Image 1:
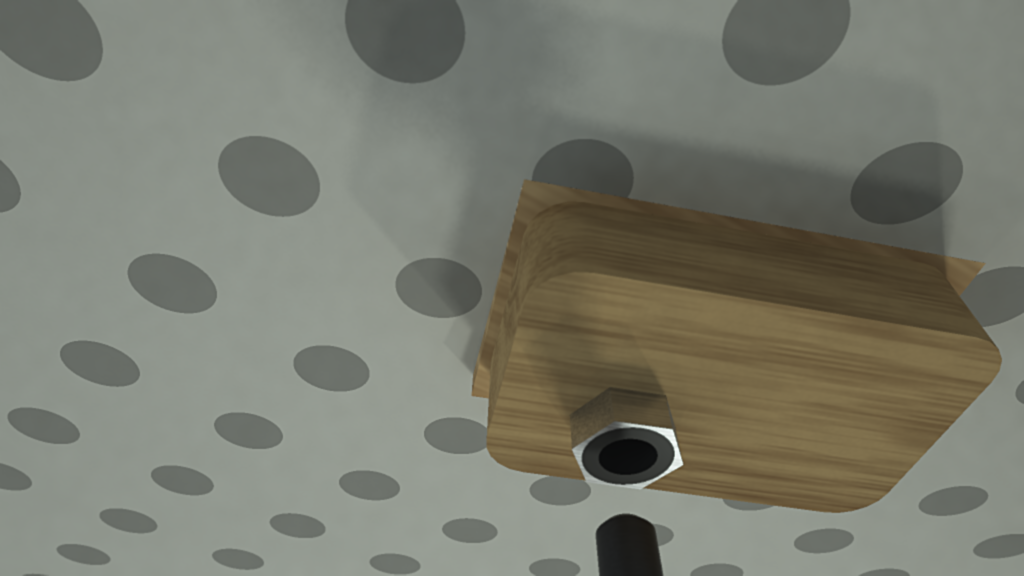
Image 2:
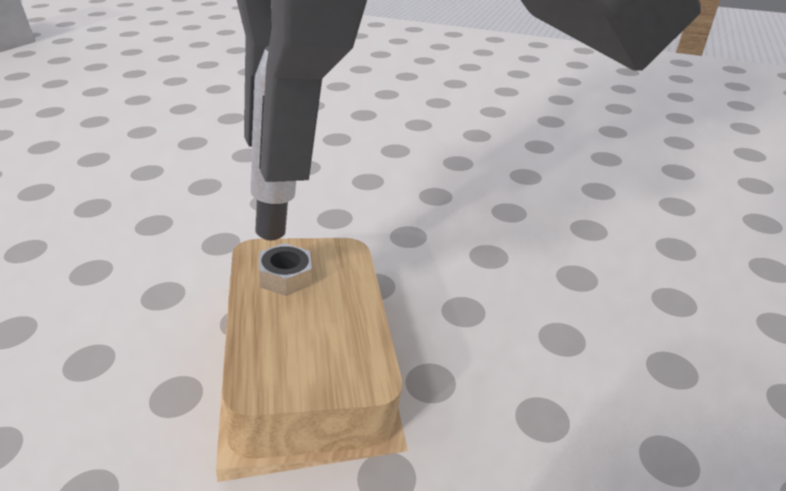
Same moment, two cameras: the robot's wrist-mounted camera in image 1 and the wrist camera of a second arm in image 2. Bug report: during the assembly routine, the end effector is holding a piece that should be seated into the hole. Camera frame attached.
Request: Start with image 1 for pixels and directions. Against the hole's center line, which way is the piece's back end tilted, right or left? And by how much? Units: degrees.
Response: Right, 1 deg
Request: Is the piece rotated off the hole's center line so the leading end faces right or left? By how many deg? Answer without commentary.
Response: Left, 1 deg
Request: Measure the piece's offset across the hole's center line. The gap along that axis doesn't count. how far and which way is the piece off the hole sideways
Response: 1.8 mm left
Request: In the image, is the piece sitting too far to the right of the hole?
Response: No
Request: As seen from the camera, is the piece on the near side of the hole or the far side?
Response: far
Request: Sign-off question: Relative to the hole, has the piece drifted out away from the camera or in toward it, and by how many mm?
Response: Out away from the camera, 3.9 mm
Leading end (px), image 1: (624, 526)
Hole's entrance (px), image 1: (627, 457)
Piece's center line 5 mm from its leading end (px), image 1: (628, 557)
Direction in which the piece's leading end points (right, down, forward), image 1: [0.02, -0.58, 0.81]
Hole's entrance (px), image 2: (285, 260)
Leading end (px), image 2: (270, 234)
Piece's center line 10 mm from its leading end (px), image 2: (272, 204)
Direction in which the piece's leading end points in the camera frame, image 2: [-0.18, 0.81, 0.55]
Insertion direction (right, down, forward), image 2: [-0.12, 0.81, 0.58]
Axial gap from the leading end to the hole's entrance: 9.0 mm
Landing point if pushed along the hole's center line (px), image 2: (270, 259)
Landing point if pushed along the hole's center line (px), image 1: (618, 473)
